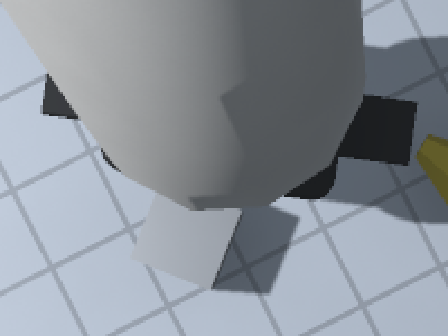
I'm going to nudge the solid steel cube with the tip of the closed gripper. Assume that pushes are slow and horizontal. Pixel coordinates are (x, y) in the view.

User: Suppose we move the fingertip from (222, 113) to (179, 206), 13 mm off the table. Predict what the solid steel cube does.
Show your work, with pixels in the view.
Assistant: In the view, it goes mostly down.
The center of mass is at (188, 235).
The push's line passes left of the center of mass.
Pushing down, left of the center of mass, turns it counterclockwise.
Answer: It slides, and turns counterclockwise by about 15° (seen from above).
